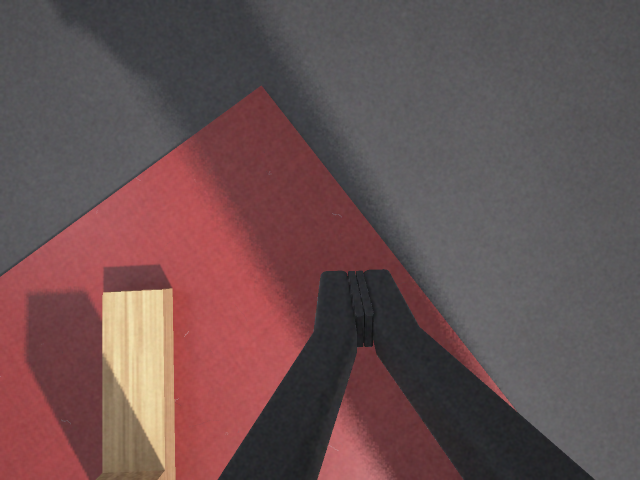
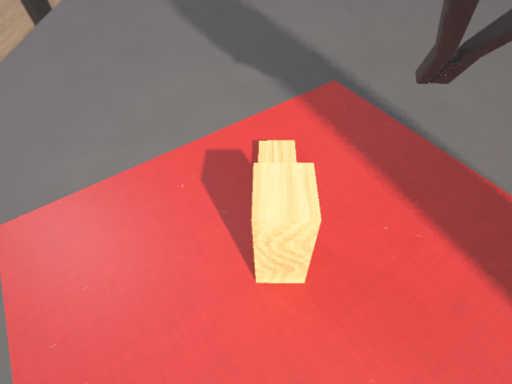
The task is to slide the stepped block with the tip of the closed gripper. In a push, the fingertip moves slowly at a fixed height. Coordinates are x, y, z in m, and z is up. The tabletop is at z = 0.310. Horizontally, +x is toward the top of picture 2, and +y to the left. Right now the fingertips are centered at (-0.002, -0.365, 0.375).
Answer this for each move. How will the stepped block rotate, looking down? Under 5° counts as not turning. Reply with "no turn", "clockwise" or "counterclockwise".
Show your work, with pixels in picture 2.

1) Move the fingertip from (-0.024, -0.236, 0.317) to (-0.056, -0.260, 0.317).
Center of mass: (280, 213)
Path: (243, 164) to (276, 197)
Looking along the push, its line passes 0.016 m left of the center of mass.
Pushing on the left turns it clockwise.
Answer: clockwise
